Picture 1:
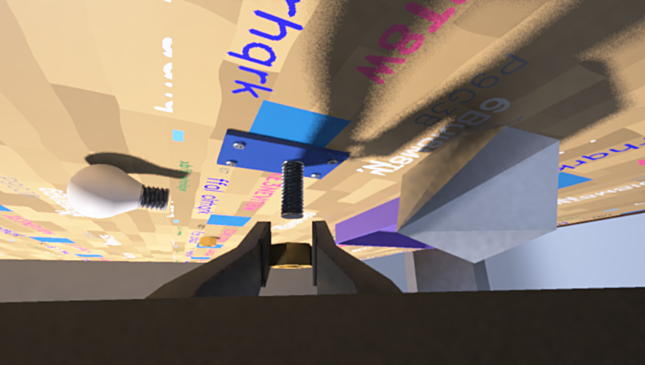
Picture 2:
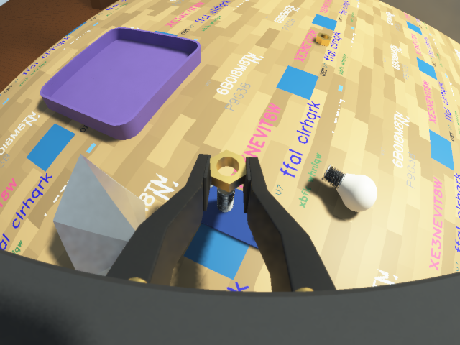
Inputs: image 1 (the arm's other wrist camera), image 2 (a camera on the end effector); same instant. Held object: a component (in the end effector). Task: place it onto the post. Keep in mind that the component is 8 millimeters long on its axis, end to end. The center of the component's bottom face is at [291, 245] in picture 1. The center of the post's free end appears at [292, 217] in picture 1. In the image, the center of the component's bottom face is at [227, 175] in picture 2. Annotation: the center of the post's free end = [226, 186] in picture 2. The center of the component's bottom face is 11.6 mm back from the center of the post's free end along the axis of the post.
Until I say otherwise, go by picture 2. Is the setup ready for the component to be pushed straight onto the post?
Yes. It's lined up and straight, so guide it straight on.
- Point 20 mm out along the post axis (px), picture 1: [291, 266]
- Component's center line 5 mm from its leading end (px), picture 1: [291, 257]
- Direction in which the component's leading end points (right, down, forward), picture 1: [-0.02, -0.94, 0.34]
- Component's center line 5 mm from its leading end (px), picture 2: [227, 170]
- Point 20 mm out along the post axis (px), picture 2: [227, 166]
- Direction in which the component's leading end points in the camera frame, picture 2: [-0.03, 0.50, 0.86]
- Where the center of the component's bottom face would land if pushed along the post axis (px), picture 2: [226, 186]
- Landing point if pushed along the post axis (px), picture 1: [291, 217]
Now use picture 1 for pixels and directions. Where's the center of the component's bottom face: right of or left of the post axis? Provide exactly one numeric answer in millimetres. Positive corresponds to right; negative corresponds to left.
-0.2
